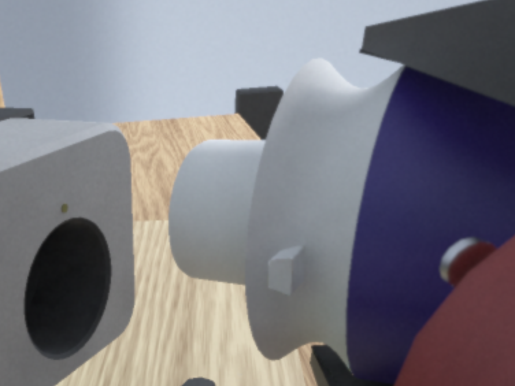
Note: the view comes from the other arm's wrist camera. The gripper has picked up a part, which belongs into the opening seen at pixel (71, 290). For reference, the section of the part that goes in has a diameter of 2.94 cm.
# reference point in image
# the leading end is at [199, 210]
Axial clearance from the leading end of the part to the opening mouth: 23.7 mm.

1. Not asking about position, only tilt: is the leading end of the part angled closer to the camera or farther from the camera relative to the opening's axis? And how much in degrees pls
0°
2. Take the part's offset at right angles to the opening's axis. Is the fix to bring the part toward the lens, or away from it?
Toward the lens, 9.0 mm.
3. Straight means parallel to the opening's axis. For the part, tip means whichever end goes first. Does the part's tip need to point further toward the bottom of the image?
No
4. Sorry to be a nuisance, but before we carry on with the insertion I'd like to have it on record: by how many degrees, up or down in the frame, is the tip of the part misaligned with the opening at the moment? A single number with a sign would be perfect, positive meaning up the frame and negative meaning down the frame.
-3°
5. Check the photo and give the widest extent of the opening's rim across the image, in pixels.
136 px
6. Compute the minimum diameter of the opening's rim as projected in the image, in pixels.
78 px
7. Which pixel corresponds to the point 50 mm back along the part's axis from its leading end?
[460, 230]
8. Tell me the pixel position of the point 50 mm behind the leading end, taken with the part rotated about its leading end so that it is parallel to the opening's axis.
[457, 244]
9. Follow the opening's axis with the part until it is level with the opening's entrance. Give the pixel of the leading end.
[109, 198]
